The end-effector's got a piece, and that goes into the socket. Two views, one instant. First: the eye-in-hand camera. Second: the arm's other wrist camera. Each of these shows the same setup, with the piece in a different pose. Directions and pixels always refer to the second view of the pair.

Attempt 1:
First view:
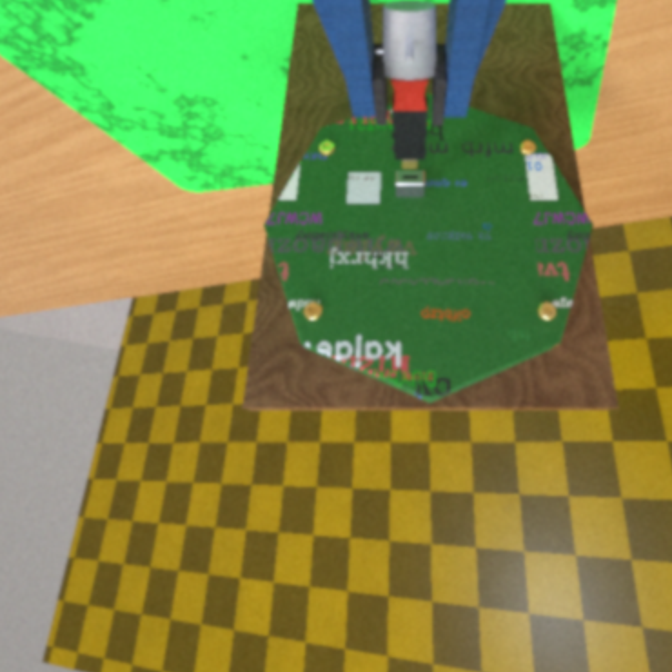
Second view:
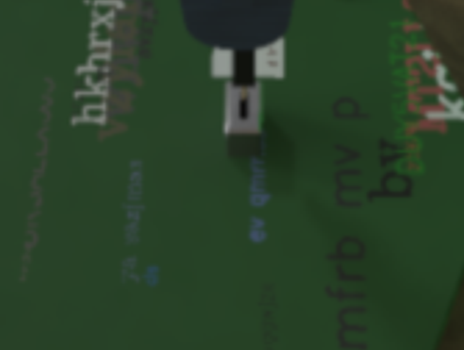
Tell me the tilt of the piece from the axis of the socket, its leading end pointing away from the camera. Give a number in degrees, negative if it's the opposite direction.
0.0

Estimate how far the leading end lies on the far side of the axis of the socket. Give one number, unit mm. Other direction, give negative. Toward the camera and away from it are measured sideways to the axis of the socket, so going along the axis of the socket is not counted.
0

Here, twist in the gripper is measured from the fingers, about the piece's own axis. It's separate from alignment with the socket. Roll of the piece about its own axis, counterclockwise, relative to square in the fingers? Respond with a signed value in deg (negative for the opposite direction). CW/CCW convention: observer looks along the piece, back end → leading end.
0.0
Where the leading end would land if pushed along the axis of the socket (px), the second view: (244, 105)
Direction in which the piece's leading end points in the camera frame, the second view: [0.00, 0.42, 0.91]

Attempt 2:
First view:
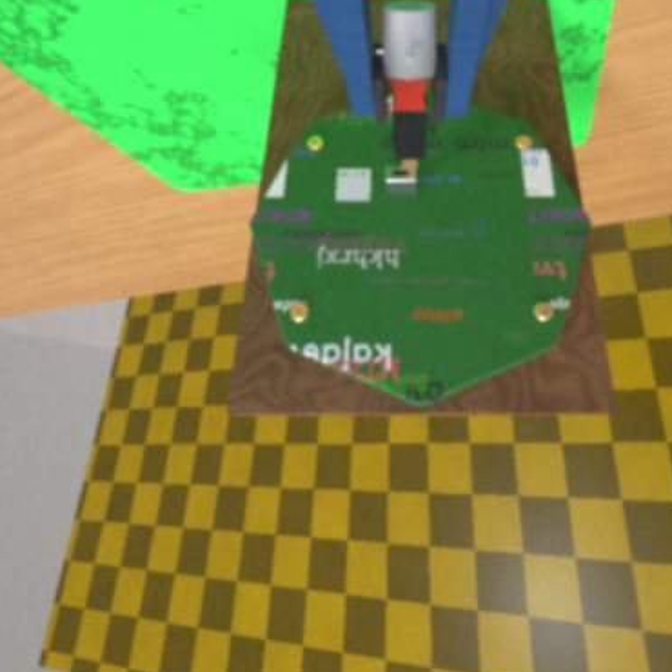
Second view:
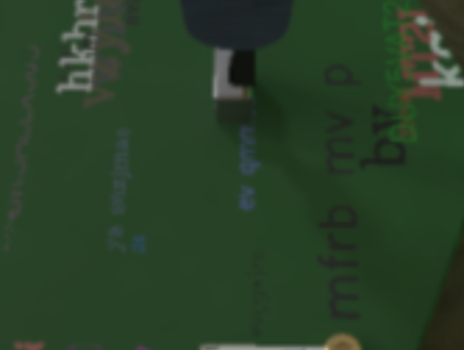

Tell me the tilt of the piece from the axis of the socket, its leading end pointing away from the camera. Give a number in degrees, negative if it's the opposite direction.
0.0

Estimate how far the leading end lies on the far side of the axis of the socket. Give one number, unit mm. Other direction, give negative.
-3

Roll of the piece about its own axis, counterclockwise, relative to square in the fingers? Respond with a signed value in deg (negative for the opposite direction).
0.0
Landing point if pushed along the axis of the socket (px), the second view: (244, 86)
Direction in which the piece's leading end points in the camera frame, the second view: [0.00, 0.42, 0.91]

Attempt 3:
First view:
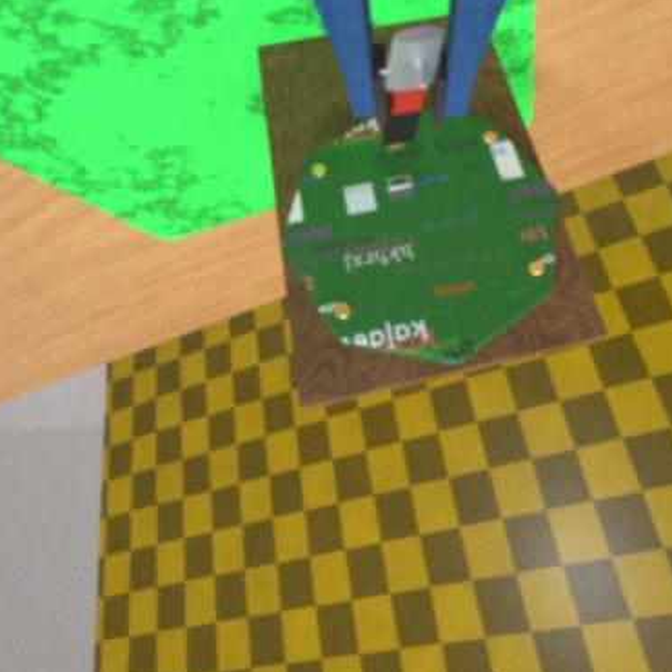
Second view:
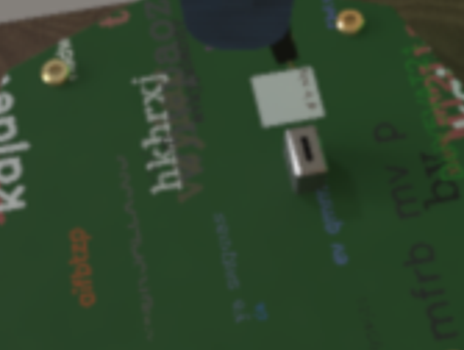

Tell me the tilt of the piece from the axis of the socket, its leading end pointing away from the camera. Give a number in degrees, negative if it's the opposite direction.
+7.5
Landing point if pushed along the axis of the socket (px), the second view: (281, 146)
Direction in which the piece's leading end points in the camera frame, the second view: [0.22, 0.32, 0.92]

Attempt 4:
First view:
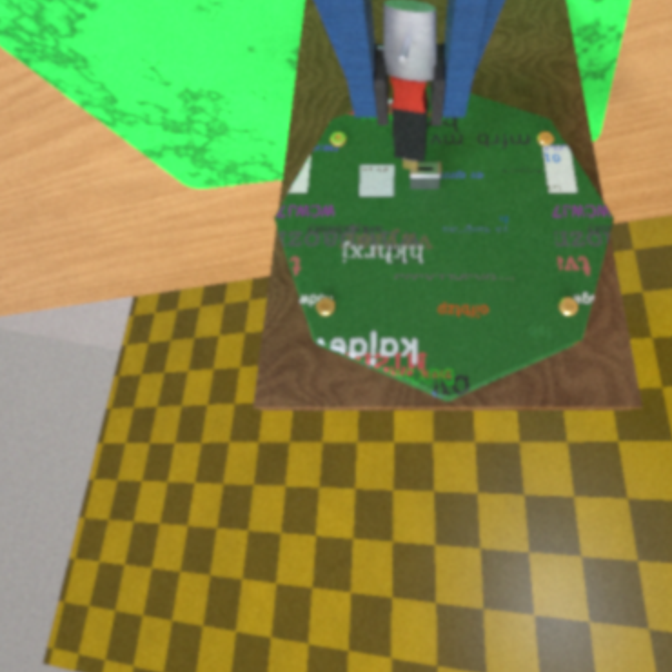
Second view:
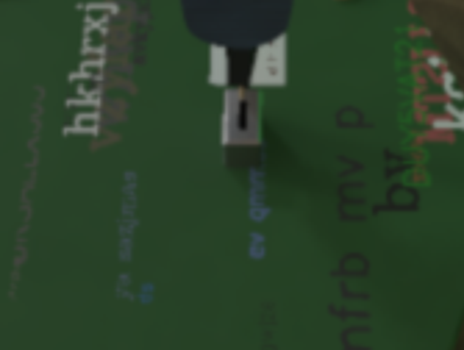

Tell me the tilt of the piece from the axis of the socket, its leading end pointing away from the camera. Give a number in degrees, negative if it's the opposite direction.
0.0

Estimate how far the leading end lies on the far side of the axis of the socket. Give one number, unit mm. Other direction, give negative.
+4

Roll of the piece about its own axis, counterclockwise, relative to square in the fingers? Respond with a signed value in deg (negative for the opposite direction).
-10.8
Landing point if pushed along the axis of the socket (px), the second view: (244, 87)
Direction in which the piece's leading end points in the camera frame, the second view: [0.00, 0.42, 0.91]

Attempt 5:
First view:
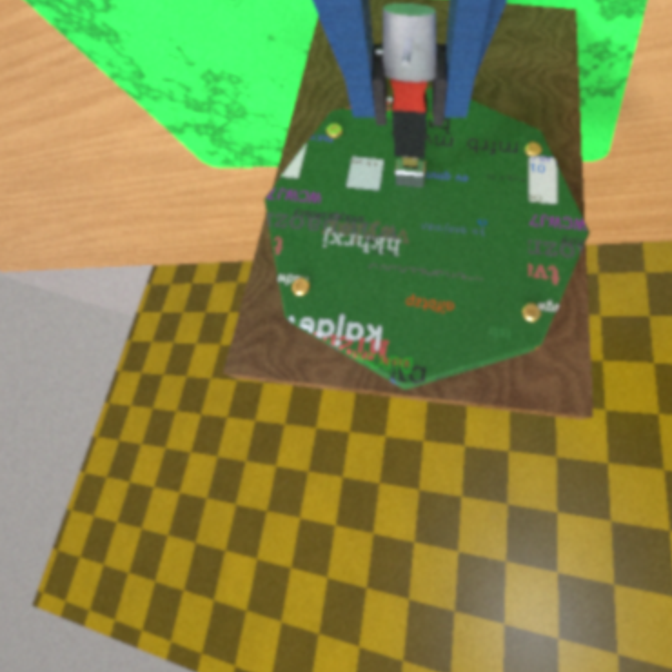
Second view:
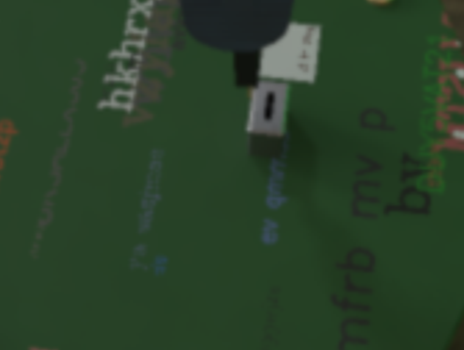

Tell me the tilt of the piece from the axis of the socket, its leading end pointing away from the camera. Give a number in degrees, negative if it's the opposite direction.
0.0

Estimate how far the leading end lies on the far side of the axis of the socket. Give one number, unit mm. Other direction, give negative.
0

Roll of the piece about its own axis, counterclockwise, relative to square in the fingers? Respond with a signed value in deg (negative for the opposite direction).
-5.1
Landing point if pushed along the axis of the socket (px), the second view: (251, 104)
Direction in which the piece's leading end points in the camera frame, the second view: [0.03, 0.43, 0.90]

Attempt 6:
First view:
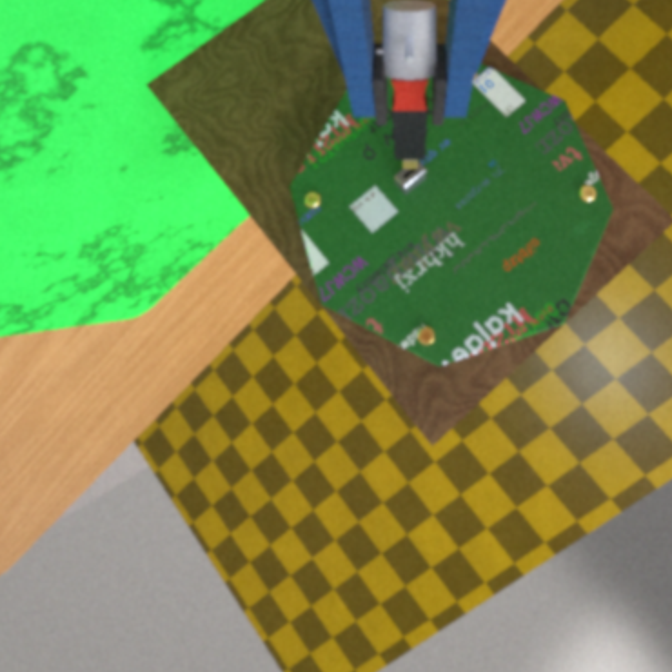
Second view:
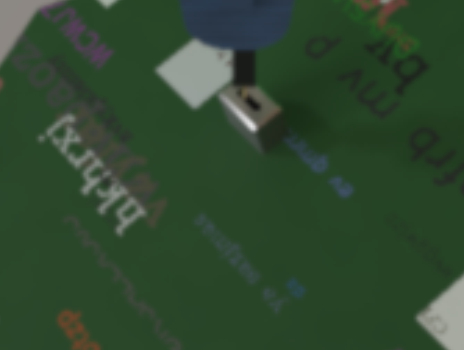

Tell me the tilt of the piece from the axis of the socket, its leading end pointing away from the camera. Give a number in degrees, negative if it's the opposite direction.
+4.8

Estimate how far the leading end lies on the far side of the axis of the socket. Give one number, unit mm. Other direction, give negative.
0

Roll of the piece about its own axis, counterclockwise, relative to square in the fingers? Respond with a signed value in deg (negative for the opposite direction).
0.0
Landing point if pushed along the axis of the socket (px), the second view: (249, 100)
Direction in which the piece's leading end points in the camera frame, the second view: [0.00, 0.42, 0.91]
